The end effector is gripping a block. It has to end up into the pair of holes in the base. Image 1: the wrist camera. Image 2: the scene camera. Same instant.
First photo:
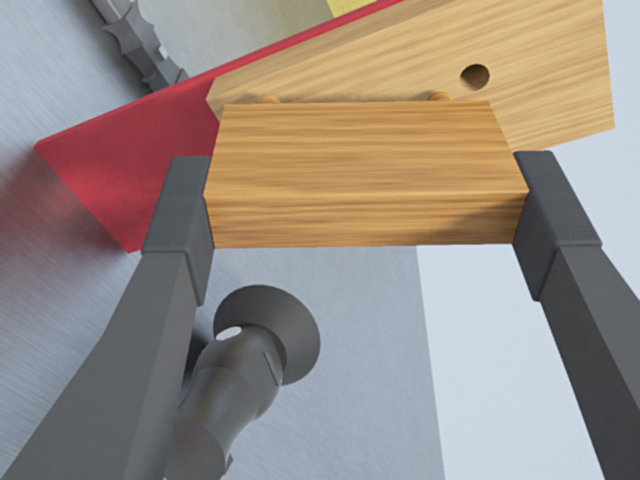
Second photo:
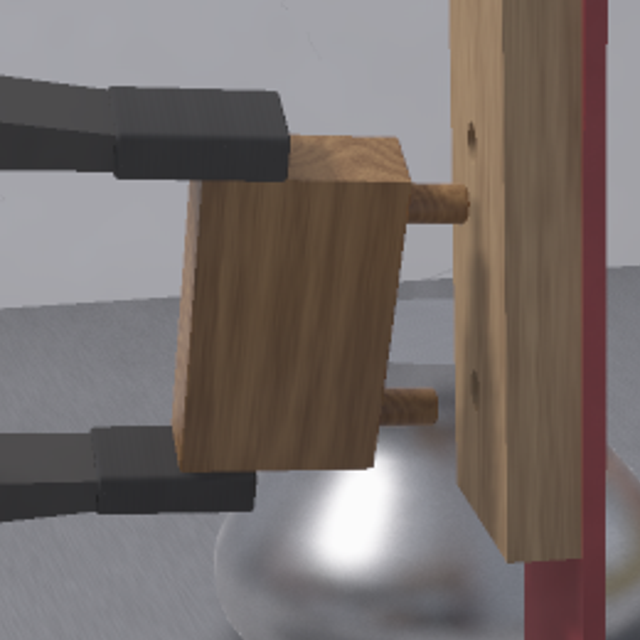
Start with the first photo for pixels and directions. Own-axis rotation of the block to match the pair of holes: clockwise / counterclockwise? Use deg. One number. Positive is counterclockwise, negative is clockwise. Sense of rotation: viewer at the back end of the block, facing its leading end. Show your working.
Across its leading end, its midline runs from (254, 105) to (451, 102)
Matched to the pair of holes, that would run from (265, 137) to (449, 66)
So it's rolled about 23° clockwise
So: 23
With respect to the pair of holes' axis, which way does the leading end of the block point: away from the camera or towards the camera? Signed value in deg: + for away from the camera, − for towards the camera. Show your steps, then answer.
If it were straight, the block would be seen about 29° from end-on
It's seen about 29° from end-on
Its back end leans 29 - 29 = 0°
So: 0
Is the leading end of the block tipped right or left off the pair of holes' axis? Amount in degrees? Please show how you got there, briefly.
Leading end at (353, 103)
30 mm back along its center line: (359, 167)
If it were straight, that would be at (350, 166)
The difference has a component of 8.7 px right
At about 4.25 px/mm, that's 8.7 / 4.25 = 2.0 mm
Its back end leans asin(2.0 / 30) = 4° that way, so its leading end points left
So: 4° left
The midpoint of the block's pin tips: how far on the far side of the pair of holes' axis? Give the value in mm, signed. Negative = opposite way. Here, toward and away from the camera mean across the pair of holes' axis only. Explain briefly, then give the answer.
The first photo: leading end at (353, 103), pair of holes at (391, 106)
The second photo: leading end at (450, 308), pair of holes at (473, 268)
Let g be the gap along the axis, d the offset away from the first photo's camera, and s the offset to the right in the first photo
s ≈ -10.6 mm
In the first photo it looks -1.7 mm out along the axis: 0.48 g + 0.87 d + 0.06 s = -1.7
In the second photo it looks 4.9 mm out along the axis: 0.98 g - 0.15 d - 0.1 s = 4.9
Solving: g = 3.4 mm, d = -3.1 mm
So: -3.1
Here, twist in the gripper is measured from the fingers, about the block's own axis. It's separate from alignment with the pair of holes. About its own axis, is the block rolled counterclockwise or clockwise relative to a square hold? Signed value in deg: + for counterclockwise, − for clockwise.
0
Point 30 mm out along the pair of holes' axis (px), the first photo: (394, 168)
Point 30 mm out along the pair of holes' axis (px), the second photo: (312, 275)
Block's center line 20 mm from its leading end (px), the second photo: (345, 308)
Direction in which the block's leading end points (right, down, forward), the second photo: [0.95, -0.03, 0.31]
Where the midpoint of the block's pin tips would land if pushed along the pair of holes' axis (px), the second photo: (467, 307)
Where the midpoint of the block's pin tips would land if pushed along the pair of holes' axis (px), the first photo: (353, 97)
